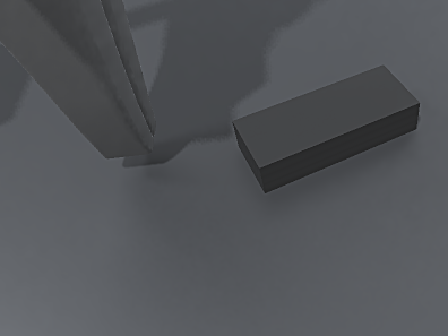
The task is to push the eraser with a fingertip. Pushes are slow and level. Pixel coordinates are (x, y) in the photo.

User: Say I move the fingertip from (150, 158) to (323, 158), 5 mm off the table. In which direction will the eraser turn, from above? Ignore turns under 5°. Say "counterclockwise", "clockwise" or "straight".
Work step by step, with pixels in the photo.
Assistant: In the photo, it goes mostly right.
The center of mass is at (327, 125).
The push's line passes below the center of mass.
Pushing right, below the center of mass, turns it counterclockwise.
Answer: counterclockwise
